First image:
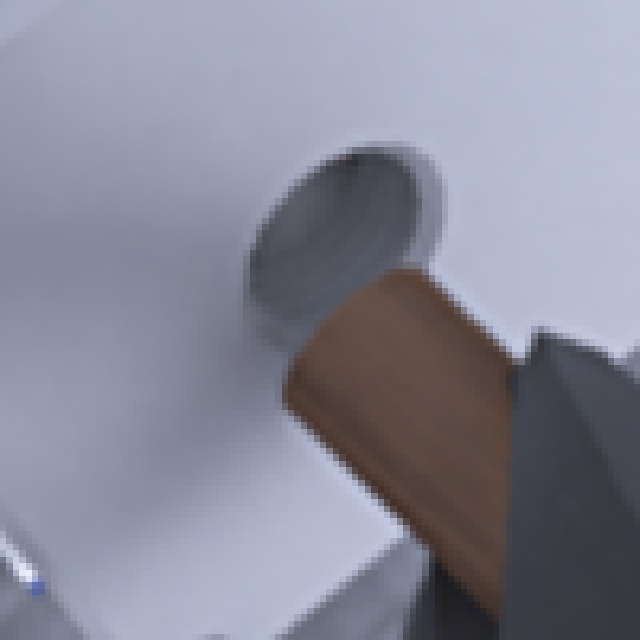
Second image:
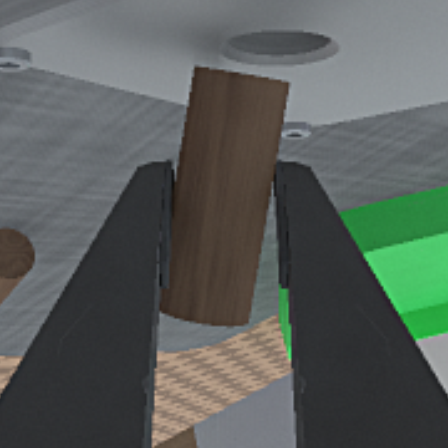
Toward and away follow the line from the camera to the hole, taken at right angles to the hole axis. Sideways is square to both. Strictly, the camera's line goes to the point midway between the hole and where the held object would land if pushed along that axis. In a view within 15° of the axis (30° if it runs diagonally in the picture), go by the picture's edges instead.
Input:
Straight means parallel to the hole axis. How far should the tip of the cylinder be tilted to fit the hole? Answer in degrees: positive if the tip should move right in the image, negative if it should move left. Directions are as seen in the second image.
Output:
-10.1°

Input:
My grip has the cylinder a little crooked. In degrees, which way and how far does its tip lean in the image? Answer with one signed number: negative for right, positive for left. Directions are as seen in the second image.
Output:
-10.1°

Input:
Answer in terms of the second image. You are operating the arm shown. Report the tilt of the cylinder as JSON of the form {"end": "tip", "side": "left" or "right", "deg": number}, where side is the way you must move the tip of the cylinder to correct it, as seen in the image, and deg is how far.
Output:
{"end": "tip", "side": "left", "deg": 10.1}

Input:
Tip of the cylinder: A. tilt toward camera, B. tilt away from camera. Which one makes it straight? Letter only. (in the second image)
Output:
B

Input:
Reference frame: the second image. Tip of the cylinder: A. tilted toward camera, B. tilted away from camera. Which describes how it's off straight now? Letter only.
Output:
A

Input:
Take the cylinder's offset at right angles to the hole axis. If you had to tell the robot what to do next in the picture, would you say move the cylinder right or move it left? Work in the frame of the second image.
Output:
I'd say move it right.

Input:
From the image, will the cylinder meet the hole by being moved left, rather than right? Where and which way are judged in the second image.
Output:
No

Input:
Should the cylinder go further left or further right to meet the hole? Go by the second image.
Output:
right
